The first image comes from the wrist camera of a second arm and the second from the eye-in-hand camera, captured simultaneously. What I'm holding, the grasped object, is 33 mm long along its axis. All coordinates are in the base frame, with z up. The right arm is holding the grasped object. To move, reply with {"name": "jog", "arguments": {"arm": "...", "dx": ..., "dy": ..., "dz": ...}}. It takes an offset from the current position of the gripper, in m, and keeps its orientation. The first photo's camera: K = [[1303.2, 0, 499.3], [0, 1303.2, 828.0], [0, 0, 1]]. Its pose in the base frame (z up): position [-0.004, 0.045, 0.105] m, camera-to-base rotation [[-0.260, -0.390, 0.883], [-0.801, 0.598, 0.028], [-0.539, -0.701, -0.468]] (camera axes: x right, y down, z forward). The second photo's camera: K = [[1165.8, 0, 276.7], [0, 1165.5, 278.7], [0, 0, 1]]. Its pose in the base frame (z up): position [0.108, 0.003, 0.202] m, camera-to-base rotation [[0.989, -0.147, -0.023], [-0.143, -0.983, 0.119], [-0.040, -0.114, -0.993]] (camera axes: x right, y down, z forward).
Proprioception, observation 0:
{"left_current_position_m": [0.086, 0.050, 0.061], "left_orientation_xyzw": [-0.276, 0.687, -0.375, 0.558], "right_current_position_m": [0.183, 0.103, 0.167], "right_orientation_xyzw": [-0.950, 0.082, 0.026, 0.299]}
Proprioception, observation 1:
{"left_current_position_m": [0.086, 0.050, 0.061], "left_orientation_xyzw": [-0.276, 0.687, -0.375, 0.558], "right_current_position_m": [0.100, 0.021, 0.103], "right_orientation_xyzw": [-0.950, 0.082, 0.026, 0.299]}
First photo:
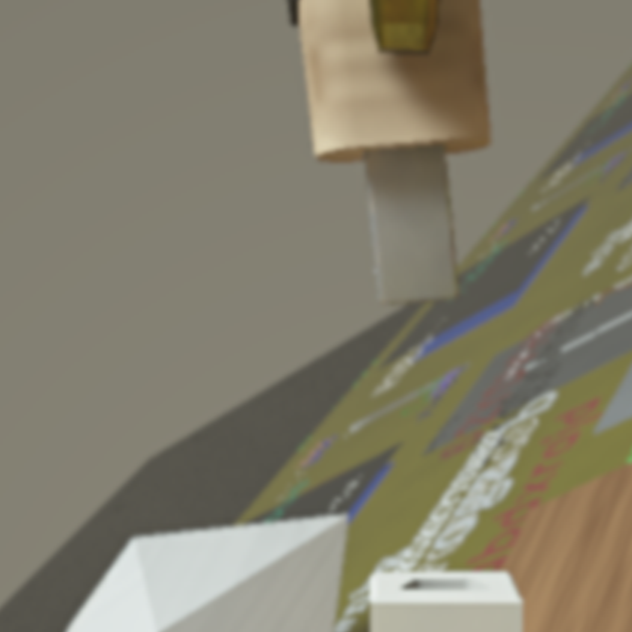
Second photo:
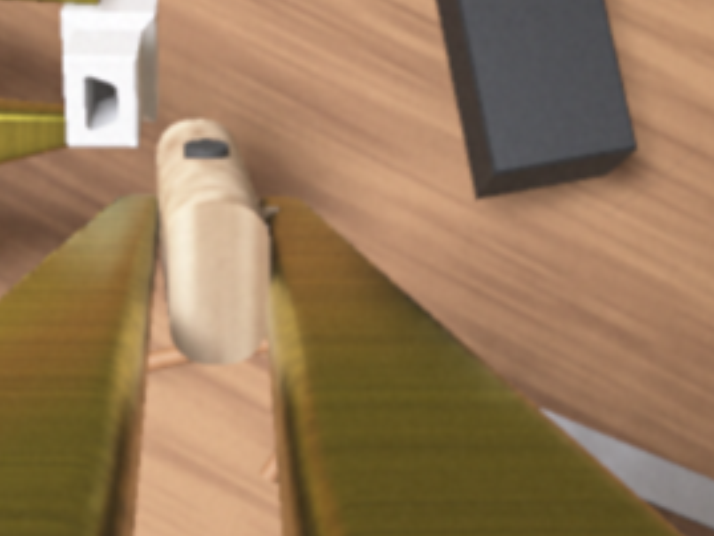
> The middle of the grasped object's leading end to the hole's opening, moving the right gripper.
{"name": "jog", "arguments": {"arm": "right", "dx": -0.010, "dy": 0.011, "dz": -0.015}}
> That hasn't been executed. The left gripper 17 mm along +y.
{"name": "jog", "arguments": {"arm": "left", "dx": 0.000, "dy": 0.017, "dz": 0.000}}
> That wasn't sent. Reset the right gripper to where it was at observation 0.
{"name": "jog", "arguments": {"arm": "right", "dx": 0.083, "dy": 0.082, "dz": 0.064}}
